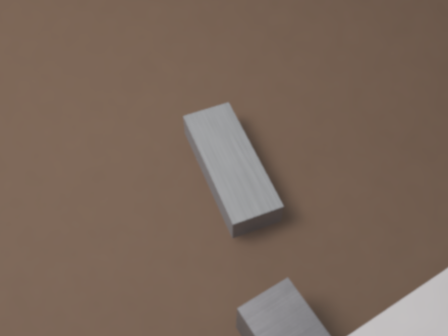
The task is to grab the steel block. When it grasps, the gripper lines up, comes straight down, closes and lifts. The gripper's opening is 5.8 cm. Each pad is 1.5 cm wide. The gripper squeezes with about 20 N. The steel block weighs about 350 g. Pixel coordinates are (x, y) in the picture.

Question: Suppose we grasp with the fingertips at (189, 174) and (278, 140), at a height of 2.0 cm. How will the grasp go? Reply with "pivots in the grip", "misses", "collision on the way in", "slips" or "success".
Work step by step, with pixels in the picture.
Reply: Way in: clear.
Between the pads: nothing. They close 0.3 cm short of it.
Answer: misses
